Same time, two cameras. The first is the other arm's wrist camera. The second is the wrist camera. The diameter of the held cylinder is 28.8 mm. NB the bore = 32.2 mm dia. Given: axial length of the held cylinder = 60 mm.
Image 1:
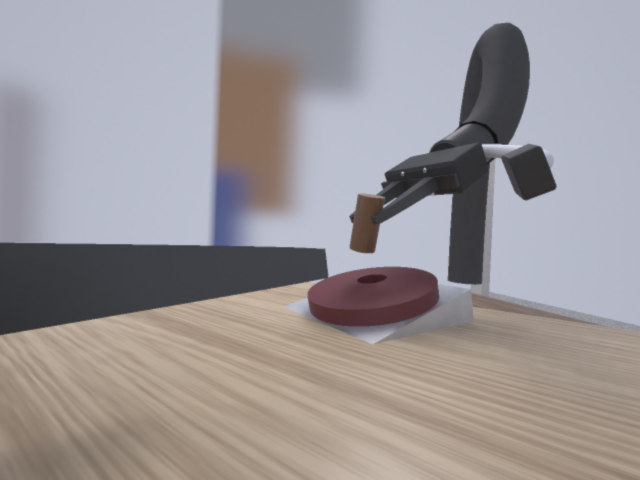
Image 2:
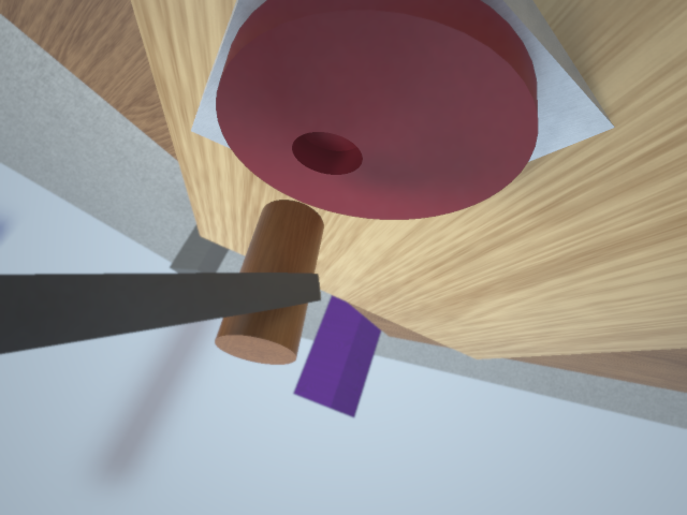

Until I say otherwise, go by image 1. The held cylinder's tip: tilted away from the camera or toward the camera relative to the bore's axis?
Away

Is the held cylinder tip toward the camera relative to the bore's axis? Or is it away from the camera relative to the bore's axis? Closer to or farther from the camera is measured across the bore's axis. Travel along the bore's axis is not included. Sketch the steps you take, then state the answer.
Image 1: tip at (362, 249), bore at (371, 278)
Image 2: tip at (292, 222), bore at (327, 155)
Let g be the gap along the axis, d the offset away from image 1's camera, and s the offset to the right in image 1
s ≈ -6.0 mm
In image 1 it looks 33.2 mm out along the axis: 0.96 g + 0.29 d = 33.2
In image 2 it looks -9.8 mm across the axis (right is positive): -0.92 d - 0.38 s = -9.8
Solving: g = 30.6 mm, d = 13.1 mm
So: Away

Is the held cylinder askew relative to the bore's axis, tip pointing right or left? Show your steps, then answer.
Tip at (362, 249)
50 mm back along its center line: (369, 204)
If it were straight, that would be at (355, 204)
The difference has a component of 13.7 px right
At about 0.94 px/mm, that's 13.7 / 0.94 = 14.6 mm
Its back end leans asin(14.6 / 50) = 17° that way, so its tip points left
So: Left
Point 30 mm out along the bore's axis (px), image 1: (368, 251)
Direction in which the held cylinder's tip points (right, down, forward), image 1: [-0.13, 0.96, 0.26]
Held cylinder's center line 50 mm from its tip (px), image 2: (263, 325)
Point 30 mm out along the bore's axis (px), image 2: (316, 216)
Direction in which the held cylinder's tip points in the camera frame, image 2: [0.13, -0.81, 0.57]
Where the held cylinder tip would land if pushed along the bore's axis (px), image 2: (304, 163)
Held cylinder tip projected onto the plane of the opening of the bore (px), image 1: (365, 276)
